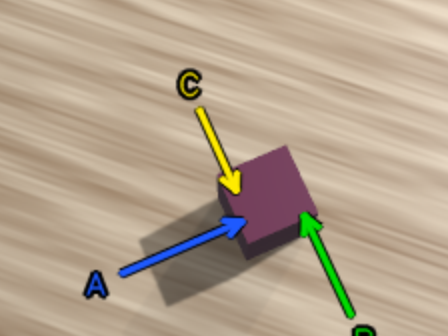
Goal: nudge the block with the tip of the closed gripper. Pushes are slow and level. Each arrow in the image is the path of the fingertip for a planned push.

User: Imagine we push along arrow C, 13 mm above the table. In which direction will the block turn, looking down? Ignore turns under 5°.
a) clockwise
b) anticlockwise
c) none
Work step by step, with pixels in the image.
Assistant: The push goes from (199, 110) to (236, 190).
In the image, it goes mostly down.
The center of mass is at (265, 204).
The push's line passes left of the center of mass.
Pushing down, left of the center of mass, turns it counterclockwise.
Answer: b
